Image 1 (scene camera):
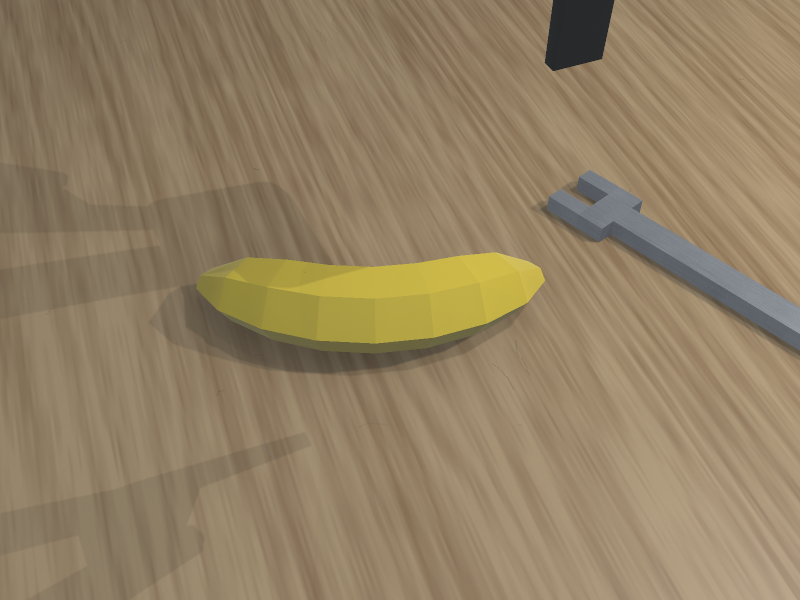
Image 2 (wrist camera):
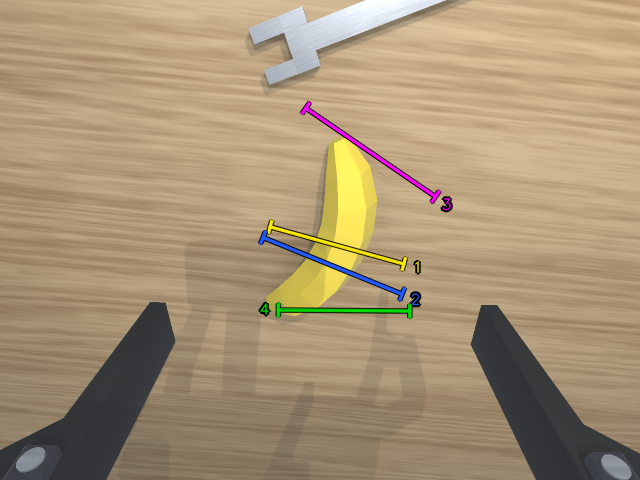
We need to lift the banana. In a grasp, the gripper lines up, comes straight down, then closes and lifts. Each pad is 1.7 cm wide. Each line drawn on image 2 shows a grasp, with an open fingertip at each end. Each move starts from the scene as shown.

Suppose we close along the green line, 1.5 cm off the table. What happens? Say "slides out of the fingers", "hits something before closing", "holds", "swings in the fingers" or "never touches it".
hits something before closing

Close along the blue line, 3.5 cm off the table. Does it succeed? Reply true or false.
false

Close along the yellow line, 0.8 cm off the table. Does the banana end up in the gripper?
Yes.
